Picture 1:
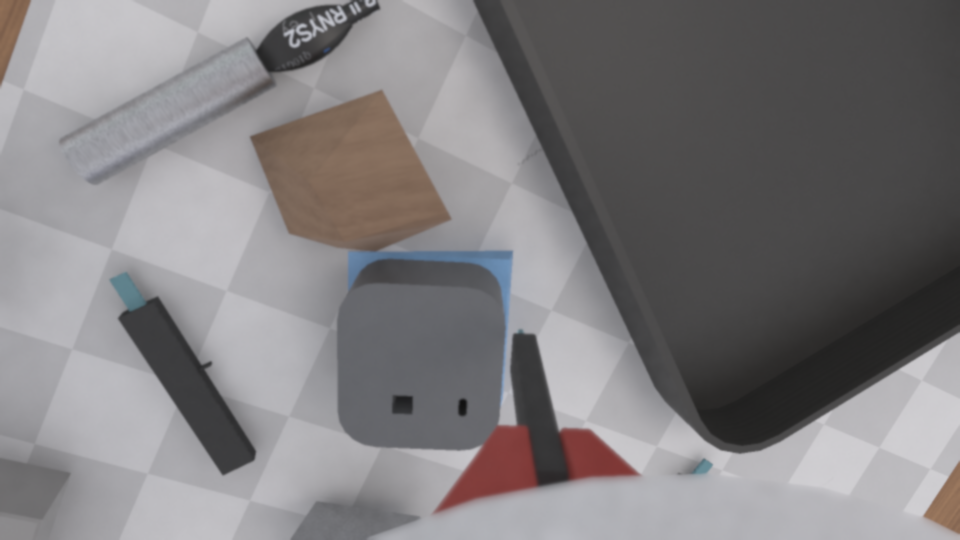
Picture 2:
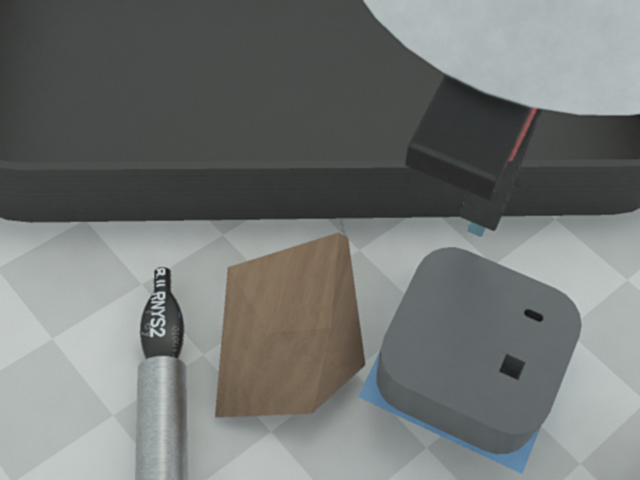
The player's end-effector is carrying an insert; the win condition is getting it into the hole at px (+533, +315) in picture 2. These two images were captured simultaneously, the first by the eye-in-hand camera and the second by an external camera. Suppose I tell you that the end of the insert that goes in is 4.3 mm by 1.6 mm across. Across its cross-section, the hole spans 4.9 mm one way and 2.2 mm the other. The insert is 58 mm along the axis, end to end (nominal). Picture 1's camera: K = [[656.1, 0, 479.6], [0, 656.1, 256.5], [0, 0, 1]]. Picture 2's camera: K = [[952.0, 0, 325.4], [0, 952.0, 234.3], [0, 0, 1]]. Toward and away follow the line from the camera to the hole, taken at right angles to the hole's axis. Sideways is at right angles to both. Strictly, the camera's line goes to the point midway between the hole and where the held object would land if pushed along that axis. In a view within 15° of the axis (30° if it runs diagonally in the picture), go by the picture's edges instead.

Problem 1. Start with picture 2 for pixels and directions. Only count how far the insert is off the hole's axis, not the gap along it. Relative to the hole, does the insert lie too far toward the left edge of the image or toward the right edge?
It lies too far toward the left edge.

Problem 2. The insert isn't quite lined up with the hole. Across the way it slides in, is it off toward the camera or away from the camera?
away

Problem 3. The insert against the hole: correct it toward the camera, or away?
toward the camera

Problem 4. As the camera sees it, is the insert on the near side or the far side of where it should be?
the far side
